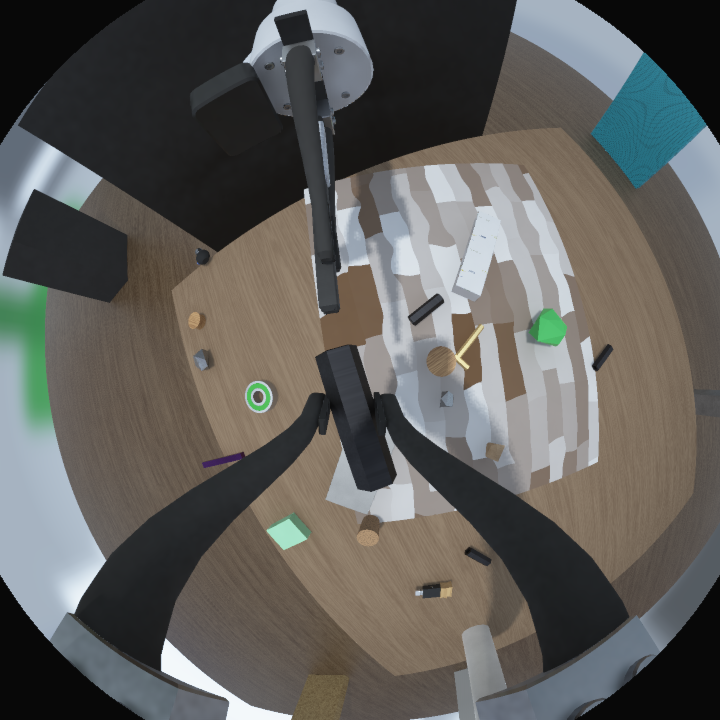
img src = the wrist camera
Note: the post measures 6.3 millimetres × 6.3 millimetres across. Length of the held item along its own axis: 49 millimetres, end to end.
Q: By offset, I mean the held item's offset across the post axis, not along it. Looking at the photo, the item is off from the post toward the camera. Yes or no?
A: No

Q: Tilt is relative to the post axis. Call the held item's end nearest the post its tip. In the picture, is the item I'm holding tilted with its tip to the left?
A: Yes
